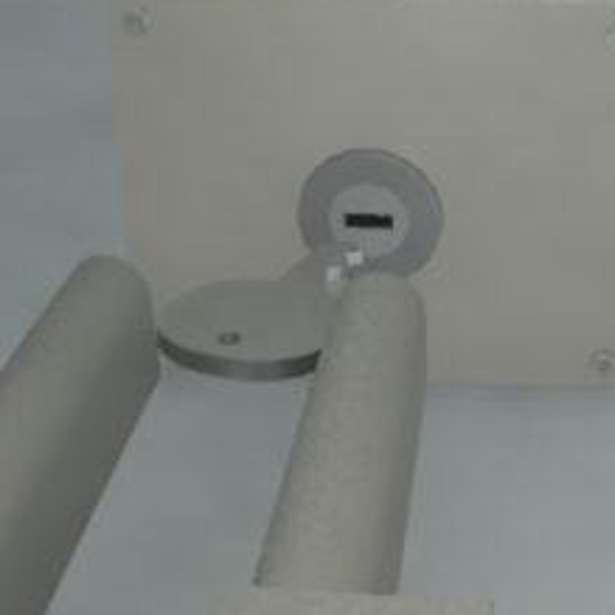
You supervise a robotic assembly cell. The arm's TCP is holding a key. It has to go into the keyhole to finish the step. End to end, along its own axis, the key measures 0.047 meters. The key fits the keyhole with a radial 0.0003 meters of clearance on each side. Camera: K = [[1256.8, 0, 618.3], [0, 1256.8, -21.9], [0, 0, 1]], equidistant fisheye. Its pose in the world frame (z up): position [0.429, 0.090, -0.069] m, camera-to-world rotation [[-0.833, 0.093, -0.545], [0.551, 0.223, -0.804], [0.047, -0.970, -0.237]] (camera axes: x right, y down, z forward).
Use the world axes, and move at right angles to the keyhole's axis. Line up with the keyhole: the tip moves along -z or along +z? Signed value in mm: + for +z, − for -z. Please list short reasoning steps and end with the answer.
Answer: Move right ≈ 1.7 mm, along [-0.83, 0.48, -0.30]
Move to the far side ≈ -2.7 mm, along [0.26, -0.15, -0.96]
z: 1.7 × -0.3 + -2.7 × -0.96 = 2.1 mm
So: 2.1
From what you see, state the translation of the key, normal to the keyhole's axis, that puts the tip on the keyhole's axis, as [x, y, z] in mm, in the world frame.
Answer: [-2.1, 1.2, 2.1]
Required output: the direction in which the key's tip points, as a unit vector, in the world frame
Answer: [-0.71, -0.70, -0.08]
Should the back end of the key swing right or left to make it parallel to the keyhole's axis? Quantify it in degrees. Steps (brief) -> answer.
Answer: Tip at (349, 248)
30 mm back along its center line: (268, 316)
If it were straight, that would be at (320, 338)
The difference has a component of 56.7 px left
At about 6.92 px/mm, that's 56.7 / 6.92 = 8.2 mm
Its back end leans asin(8.2 / 30) = 16° that way, so its tip points right
So: 16° right
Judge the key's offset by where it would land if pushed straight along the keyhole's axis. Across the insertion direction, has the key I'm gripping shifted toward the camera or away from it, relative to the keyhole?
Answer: It has shifted away from the camera.
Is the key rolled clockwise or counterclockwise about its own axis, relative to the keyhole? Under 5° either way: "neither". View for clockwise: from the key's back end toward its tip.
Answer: neither
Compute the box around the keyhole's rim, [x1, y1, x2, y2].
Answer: [344, 212, 392, 229]
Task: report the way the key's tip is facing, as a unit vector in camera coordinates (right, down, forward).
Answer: [0.20, -0.14, 0.97]
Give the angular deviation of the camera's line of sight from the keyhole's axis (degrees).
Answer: 26
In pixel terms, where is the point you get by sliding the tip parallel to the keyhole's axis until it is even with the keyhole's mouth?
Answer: (354, 231)
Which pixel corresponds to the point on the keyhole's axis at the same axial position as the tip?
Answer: (363, 237)
